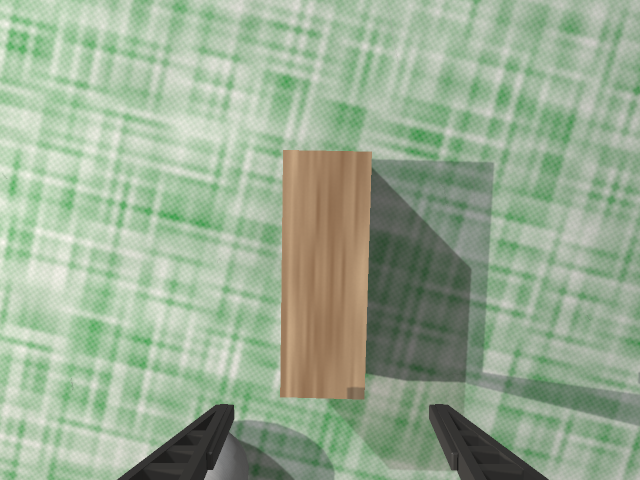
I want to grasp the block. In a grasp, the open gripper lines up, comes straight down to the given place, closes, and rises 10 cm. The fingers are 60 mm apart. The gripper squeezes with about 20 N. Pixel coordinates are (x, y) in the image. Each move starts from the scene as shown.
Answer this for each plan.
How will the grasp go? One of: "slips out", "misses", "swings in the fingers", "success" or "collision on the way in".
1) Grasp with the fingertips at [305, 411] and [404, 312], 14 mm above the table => slips out
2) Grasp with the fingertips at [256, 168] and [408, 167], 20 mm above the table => success
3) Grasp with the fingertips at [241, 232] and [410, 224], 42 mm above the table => misses
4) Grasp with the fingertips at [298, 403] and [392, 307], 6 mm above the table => slips out
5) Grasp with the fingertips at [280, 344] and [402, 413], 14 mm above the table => slips out
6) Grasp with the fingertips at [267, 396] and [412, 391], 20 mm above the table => misses
